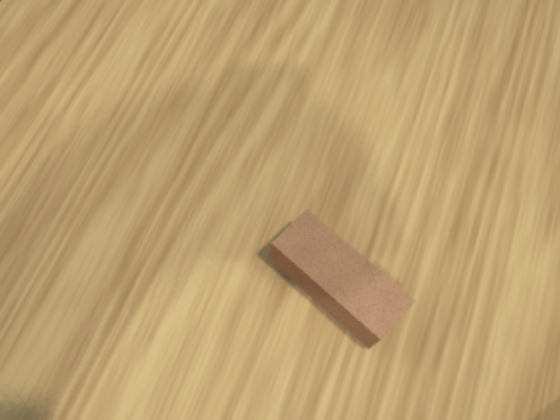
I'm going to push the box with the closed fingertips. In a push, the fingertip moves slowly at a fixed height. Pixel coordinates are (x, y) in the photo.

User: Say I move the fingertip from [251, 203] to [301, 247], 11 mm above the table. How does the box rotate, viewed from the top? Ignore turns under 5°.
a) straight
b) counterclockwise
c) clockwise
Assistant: a
